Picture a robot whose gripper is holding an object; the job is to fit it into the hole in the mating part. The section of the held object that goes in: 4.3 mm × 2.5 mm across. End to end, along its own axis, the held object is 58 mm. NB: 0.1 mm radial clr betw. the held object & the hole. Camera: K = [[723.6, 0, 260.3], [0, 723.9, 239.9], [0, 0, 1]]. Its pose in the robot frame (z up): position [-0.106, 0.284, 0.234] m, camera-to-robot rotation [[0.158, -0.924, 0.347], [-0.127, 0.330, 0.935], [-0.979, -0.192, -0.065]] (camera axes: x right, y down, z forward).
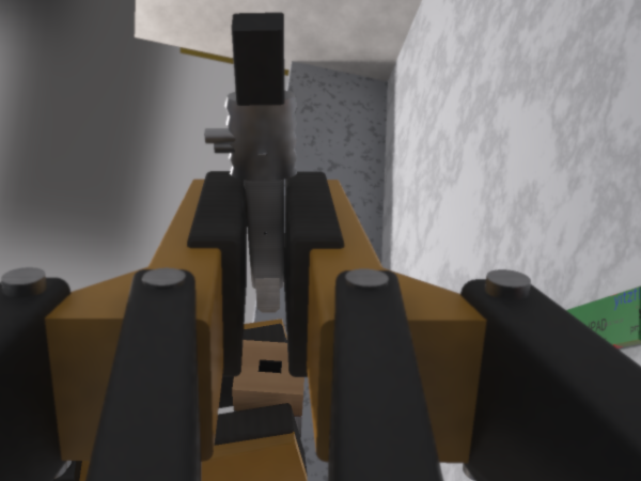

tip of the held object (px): (268, 309)
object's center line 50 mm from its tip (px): (259, 76)
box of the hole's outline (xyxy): [259, 360, 281, 372]
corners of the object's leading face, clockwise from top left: (261, 306), (275, 306), (275, 312), (261, 312)
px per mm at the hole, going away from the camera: 3.8
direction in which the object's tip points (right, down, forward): [0.03, 0.72, 0.69]
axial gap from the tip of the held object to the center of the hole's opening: 24 mm
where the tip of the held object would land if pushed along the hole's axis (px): (268, 381)
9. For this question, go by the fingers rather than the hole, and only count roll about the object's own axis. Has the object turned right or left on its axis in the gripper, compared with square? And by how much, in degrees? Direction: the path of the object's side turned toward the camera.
left, 1 degree
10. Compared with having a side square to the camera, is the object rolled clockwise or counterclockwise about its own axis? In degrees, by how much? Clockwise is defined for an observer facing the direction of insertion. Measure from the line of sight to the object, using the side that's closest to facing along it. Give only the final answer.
clockwise, 2 degrees
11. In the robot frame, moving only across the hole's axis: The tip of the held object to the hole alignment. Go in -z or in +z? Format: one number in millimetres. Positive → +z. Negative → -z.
0
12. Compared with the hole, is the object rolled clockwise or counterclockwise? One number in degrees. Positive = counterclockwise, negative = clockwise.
4
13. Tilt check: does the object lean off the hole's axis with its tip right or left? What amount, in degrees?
right, 1 degree
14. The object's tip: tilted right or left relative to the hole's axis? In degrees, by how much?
right, 1 degree
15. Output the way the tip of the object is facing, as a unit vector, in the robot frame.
[-0.42, 0.88, -0.22]
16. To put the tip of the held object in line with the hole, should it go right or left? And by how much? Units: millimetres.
0 mm
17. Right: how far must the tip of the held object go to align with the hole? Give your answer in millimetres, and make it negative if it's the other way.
0
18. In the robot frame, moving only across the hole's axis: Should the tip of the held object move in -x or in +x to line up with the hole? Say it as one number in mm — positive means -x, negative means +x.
-4
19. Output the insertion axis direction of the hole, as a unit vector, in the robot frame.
[-0.42, 0.89, -0.19]
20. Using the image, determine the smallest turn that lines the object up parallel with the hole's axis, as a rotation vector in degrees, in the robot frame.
[1, 1, 0]
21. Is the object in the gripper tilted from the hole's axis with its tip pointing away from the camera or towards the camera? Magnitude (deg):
towards, 1 degree
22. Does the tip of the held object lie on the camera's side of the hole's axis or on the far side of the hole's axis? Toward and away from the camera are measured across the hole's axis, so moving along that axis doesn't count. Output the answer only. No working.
camera's side
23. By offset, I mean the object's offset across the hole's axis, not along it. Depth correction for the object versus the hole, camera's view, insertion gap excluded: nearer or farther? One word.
farther
